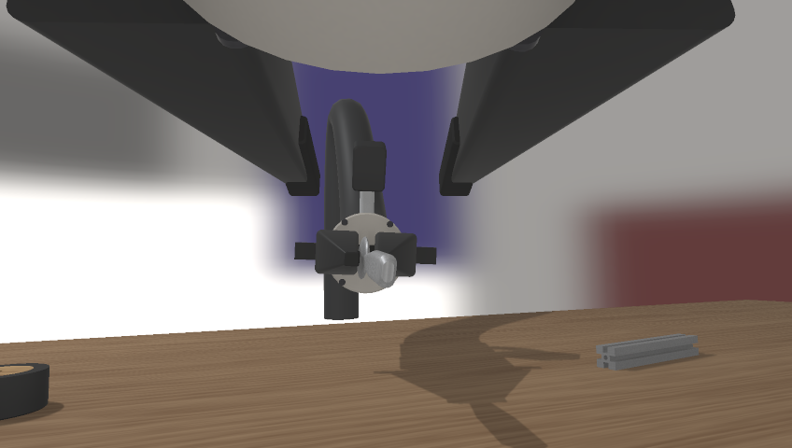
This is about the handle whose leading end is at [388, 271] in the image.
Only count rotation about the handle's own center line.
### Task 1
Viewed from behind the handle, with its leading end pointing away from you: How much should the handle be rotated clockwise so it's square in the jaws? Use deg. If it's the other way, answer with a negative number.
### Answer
+4

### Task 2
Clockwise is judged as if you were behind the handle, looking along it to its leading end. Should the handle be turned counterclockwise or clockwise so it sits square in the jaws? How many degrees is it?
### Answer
4 degrees clockwise
